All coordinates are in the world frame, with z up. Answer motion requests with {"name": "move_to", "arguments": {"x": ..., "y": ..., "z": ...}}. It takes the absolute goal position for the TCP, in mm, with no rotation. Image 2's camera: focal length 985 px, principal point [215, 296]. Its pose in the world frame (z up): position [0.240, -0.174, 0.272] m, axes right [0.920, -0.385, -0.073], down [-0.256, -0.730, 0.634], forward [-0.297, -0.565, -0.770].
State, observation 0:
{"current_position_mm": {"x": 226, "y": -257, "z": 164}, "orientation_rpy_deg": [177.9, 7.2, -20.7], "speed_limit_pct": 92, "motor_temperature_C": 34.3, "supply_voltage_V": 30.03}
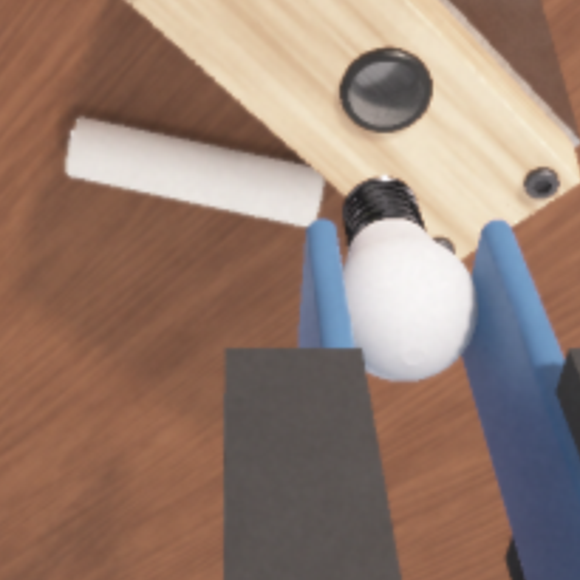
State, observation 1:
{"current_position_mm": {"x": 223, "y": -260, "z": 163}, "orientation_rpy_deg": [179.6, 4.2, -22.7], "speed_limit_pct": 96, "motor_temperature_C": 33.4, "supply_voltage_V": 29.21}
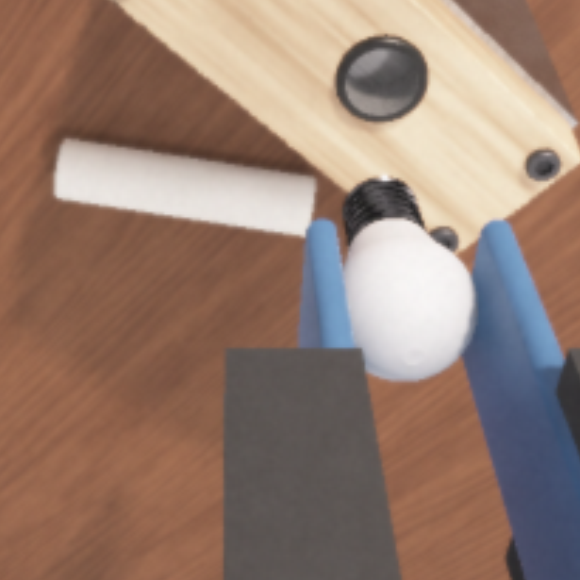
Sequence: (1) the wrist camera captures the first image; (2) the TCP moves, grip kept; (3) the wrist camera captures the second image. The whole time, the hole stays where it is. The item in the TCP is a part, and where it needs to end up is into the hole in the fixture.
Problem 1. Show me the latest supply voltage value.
29.21 V
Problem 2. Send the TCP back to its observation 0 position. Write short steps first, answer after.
Now at {"x": 223, "y": -260, "z": 163}
Move by {"x": 3, "y": 3, "z": 1}
x: 223 + 3 = 226
y: -260 + 3 = -257
z: 163 + 1 = 164
Answer: {"name": "move_to", "arguments": {"x": 226, "y": -257, "z": 164}}
